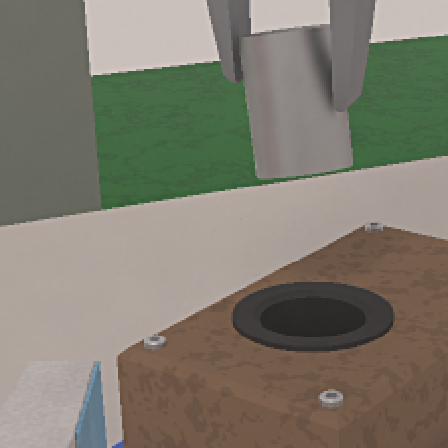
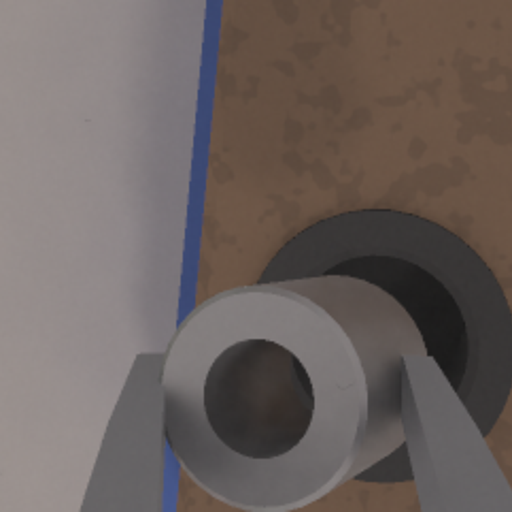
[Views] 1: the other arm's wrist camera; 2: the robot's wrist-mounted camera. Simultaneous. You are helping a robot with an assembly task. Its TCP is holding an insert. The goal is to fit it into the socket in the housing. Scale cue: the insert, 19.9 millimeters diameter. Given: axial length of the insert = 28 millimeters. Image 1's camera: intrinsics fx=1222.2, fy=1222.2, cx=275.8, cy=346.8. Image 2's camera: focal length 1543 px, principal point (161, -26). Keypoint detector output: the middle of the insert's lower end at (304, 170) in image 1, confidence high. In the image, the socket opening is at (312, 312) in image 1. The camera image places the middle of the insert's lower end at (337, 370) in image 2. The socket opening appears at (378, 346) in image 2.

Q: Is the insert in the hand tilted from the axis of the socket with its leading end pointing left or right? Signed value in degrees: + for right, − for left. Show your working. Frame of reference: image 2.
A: Leading end at (337, 370)
20 mm back along its center line: (283, 389)
If it were straight, that would be at (326, 419)
The difference has a component of 43.9 px left
At about 10.6 px/mm, that's 43.9 / 10.6 = 4.1 mm
Its rear end leans asin(4.1 / 20) = 12° that way, so its leading end points right
Final answer: 12
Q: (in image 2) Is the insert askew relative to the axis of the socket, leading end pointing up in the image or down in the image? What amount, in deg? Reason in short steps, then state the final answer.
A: Leading end at (337, 370)
20 mm back along its center line: (283, 389)
If it were straight, that would be at (326, 419)
The difference has a component of 27.0 px up in the image
At about 10.67 px/mm, that's 27.0 / 10.67 = 2.5 mm
Its rear end leans asin(2.5 / 20) = 7° that way, so its leading end points down in the image
Final answer: down, 7°
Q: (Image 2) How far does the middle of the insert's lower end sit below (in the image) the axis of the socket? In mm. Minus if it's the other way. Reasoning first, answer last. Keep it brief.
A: Leading end at (337, 370), socket at (378, 346)
Gap along the axis ≈ 29.2 mm
Pushed straight in, it lands at (348, 316)
Its miss has a component of 29.1 px up in the image
Scale that way ≈ 8.04 px/mm
Offset = 29.1 / 8.04 = 3.6 mm
Final answer: -3.6
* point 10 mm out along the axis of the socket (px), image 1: (312, 267)
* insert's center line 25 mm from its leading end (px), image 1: (289, 44)
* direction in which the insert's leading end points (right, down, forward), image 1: [0.13, 0.97, 0.22]
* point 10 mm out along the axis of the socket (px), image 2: (376, 364)
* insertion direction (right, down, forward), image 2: [0.16, 0.02, 0.99]
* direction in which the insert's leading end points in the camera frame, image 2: [0.36, 0.15, 0.92]
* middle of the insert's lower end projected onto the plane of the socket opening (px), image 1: (305, 302)
